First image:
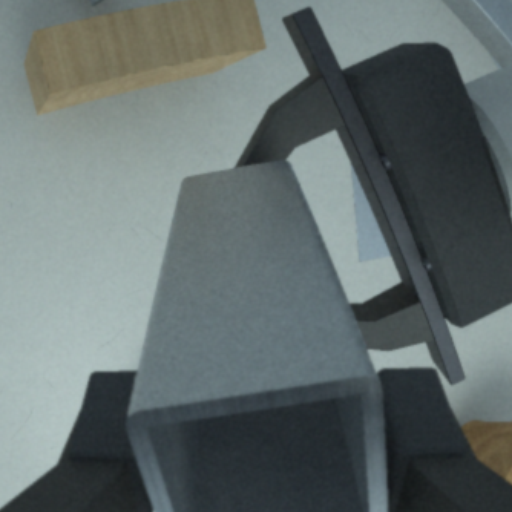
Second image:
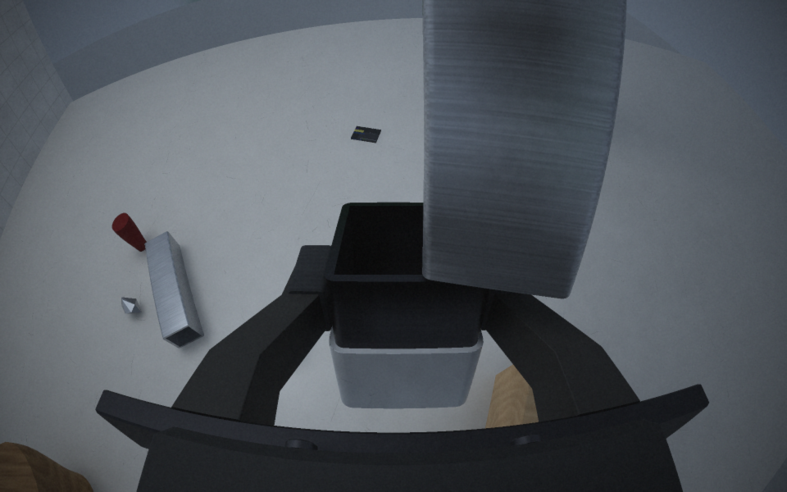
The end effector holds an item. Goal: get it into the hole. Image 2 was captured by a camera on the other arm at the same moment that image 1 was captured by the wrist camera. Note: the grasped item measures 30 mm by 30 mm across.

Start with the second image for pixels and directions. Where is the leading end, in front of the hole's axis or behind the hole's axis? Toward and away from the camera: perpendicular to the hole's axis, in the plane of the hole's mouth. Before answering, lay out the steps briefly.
The second image: leading end at (499,247), hole at (407,234)
The first image: leading end at (244,220), hole at (249,292)
Let g be the gap along the axis, d the offset away from the second image's camera, and s the offset to the right in the second image
s ≈ 21.9 mm
In the second image it looks -2.2 mm out along the axis: 0.85 g + 0.52 d - 0.08 s = -2.2
In the first image it looks -0.3 mm across the axis (right is positive): -0.98 d - 0.21 s = -0.3
Solving: g = 2.2 mm, d = -4.4 mm
Answer: in front
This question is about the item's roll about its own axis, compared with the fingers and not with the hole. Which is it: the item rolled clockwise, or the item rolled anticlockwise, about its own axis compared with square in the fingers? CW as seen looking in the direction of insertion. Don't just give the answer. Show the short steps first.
Across its leading end, its midline runs from (434,238) to (563,256)
Square in the fingers, that would run from (437,233) to (563,262)
So it's rolled about 9° anticlockwise
Answer: anticlockwise
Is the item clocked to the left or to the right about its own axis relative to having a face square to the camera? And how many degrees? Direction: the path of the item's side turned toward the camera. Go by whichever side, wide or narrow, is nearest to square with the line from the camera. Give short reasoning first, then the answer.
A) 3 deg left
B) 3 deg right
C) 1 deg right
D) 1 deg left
Across its leading end, its midline runs from (434,238) to (563,256)
Square to the camera, that would run from (435,236) to (563,258)
So it's rolled about 3° to the right
Answer: B
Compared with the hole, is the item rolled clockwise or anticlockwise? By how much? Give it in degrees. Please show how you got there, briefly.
Across its leading end, its midline runs from (434,238) to (563,256)
Matched to the hole, that would run from (433,249) to (558,245)
So it's rolled about 17° clockwise
Answer: clockwise, 17 deg
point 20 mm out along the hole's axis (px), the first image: (251,321)
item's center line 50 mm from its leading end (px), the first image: (251,296)
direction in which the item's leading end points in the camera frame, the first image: [0.00, -0.52, 0.85]
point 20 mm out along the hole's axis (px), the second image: (408,155)
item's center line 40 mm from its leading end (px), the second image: (519,61)
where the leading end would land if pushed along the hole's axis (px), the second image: (498,255)
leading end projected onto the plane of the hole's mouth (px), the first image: (244,218)
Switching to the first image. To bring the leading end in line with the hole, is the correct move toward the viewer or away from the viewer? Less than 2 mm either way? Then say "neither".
away
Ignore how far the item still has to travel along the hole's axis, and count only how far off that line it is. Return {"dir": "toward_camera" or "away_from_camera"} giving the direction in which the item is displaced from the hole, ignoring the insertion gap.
{"dir": "toward_camera"}
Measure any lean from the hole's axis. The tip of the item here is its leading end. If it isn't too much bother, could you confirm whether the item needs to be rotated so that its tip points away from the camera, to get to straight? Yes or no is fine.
Yes
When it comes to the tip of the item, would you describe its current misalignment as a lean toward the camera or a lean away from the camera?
Toward
